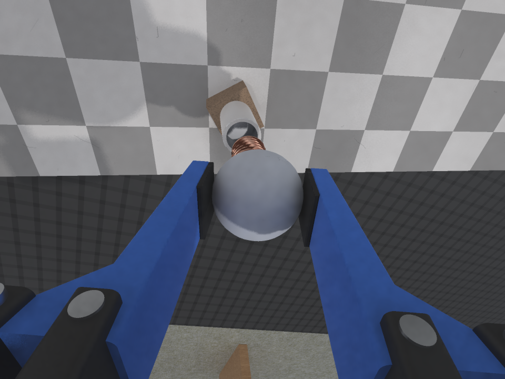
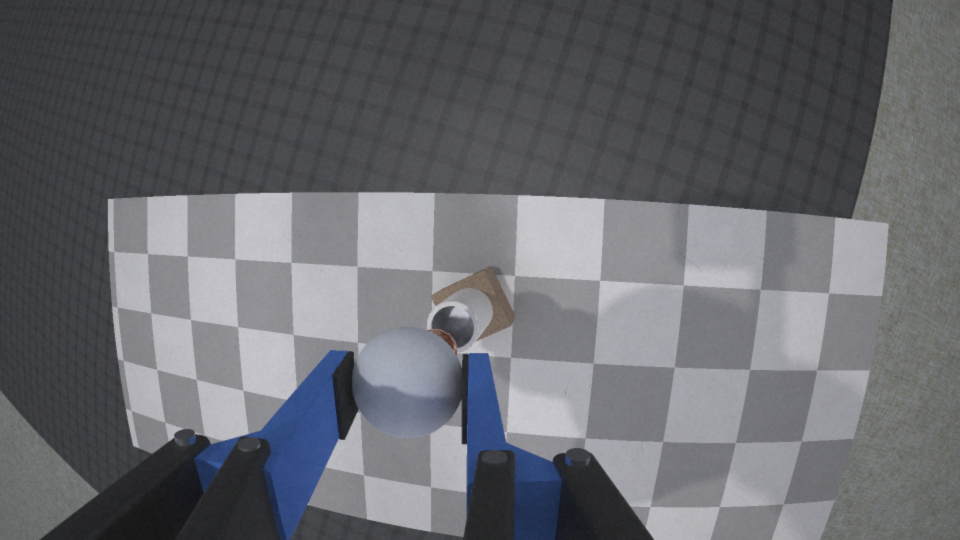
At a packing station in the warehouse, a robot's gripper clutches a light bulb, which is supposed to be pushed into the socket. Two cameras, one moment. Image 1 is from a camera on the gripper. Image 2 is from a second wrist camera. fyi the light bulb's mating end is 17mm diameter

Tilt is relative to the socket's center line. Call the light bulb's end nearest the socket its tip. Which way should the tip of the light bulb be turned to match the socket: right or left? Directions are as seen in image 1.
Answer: Left
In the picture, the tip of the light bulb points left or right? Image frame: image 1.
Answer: right
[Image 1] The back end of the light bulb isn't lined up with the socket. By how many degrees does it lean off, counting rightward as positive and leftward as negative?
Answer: -2°
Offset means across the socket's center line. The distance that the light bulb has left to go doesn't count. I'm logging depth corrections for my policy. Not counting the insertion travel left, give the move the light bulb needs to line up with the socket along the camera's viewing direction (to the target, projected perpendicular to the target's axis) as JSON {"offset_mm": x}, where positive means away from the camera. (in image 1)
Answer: {"offset_mm": 2.7}
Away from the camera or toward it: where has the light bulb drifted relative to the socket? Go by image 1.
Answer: Toward it
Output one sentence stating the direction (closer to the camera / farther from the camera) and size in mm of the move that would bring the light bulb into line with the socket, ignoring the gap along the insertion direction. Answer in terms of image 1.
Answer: Move it 2.7 mm farther from the camera.
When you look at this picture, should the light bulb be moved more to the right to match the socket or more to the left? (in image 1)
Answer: left
